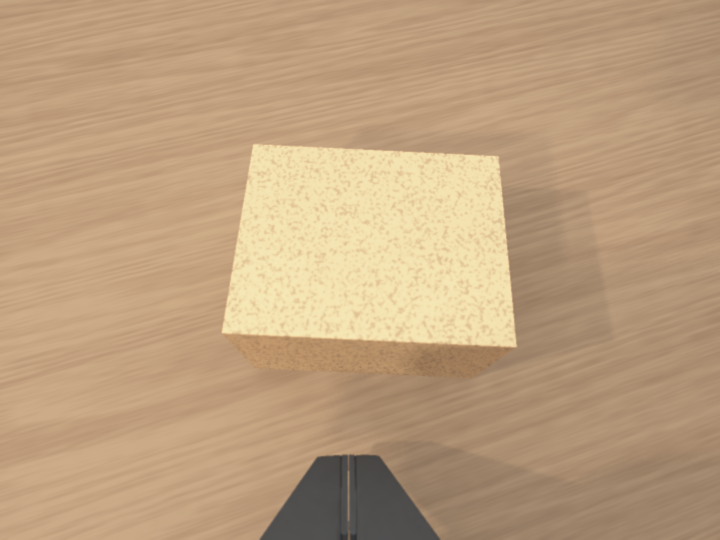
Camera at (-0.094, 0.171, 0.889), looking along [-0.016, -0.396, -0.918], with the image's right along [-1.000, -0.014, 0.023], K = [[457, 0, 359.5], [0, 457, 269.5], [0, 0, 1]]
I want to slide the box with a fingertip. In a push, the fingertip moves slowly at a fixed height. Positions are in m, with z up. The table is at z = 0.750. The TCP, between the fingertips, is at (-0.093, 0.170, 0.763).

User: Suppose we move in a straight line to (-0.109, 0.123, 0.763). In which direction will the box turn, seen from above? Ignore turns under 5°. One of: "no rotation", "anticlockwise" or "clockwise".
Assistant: anticlockwise

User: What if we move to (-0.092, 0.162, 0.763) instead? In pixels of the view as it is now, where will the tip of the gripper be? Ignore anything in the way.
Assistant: (344, 427)
